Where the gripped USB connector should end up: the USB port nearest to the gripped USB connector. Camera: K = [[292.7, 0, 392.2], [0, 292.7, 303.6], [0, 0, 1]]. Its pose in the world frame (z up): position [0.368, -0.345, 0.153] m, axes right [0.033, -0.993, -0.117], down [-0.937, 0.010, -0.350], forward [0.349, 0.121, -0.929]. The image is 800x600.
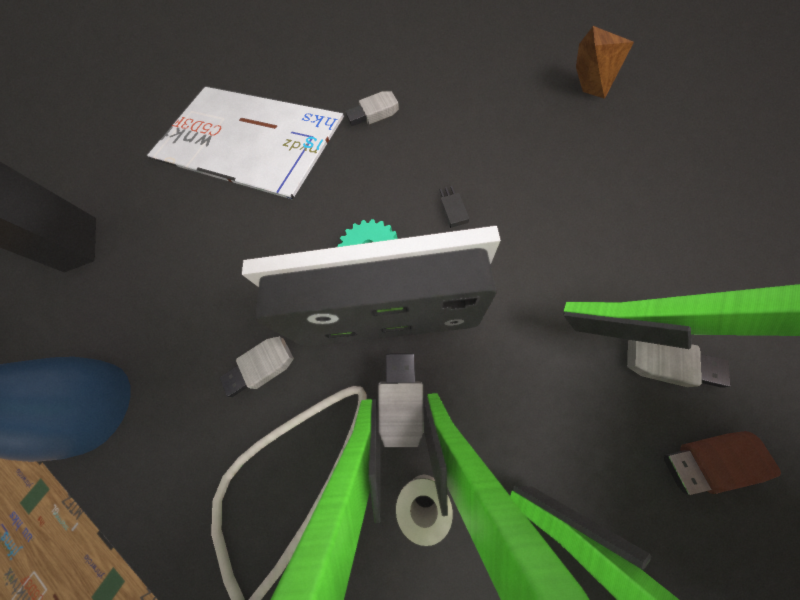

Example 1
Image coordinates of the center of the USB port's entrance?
(396, 328)
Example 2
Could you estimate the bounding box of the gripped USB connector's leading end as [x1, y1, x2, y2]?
[386, 353, 414, 354]
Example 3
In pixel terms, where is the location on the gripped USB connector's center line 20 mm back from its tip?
(400, 401)
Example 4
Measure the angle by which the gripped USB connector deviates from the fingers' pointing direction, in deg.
66
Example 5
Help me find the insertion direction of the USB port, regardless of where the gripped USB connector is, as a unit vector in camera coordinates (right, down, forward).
[-0.08, -0.93, 0.36]
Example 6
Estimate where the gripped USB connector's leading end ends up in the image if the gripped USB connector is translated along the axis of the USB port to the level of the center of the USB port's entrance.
(397, 329)
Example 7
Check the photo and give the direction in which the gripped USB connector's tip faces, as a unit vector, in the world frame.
[0.97, 0.01, 0.23]
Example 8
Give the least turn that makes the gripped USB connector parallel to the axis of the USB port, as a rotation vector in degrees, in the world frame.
[-2, 13, 6]
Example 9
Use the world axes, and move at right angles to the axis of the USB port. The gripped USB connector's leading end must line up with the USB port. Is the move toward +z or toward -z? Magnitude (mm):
0.8 mm +z
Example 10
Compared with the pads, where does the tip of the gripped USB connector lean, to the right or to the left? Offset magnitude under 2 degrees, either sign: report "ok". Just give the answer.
Right
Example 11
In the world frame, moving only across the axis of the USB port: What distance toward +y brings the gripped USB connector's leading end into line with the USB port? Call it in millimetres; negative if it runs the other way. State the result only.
0.4
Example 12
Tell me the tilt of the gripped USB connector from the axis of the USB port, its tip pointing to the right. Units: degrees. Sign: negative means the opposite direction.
5
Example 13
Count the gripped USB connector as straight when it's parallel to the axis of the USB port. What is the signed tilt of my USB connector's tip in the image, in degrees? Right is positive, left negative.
5°
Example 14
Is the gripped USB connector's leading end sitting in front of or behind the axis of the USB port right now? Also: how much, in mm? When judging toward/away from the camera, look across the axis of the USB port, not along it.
0.8 mm behind
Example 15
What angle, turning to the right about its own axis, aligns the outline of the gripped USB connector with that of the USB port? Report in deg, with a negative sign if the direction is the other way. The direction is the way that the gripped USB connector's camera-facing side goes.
-6
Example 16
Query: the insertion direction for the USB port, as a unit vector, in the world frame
[0.99, 0.11, 0.00]
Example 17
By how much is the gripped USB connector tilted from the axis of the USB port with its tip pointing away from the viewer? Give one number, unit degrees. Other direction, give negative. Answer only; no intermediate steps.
-14
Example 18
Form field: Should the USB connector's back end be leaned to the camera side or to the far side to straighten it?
The back end should be leaned 14° to the camera side.
